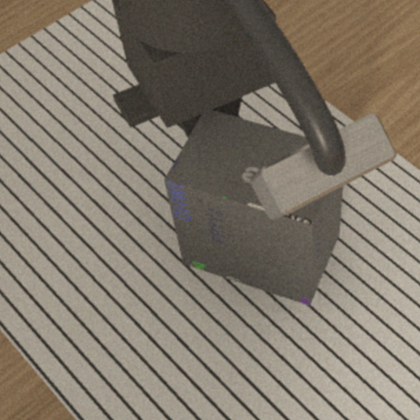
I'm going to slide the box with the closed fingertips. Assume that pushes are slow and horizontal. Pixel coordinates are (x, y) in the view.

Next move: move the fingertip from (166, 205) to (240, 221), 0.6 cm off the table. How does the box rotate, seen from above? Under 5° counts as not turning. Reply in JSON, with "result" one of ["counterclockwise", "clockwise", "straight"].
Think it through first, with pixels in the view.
In the view, it goes mostly right.
The center of mass is at (259, 209). Projected to the push's height, it's at (261, 243).
The push's line passes above the center of mass.
Pushing right, above the center of mass, turns it clockwise.
Answer: {"result": "clockwise"}
